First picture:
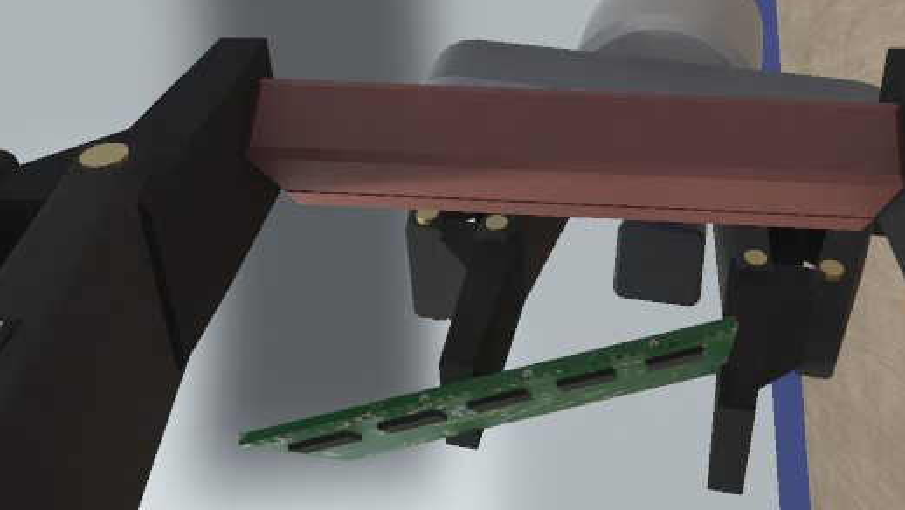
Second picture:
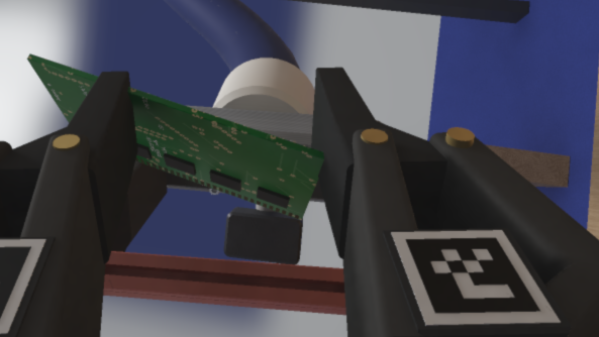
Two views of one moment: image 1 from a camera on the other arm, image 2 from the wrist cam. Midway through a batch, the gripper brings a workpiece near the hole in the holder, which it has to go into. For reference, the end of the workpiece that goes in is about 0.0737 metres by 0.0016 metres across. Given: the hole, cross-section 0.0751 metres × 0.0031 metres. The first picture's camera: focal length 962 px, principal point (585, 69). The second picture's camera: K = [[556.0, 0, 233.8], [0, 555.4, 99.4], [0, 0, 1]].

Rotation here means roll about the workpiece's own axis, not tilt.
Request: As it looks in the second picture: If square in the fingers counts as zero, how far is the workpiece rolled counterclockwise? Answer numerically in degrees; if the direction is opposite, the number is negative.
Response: -21
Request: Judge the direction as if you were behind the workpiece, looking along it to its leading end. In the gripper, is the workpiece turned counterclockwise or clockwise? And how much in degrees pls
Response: 21 degrees clockwise
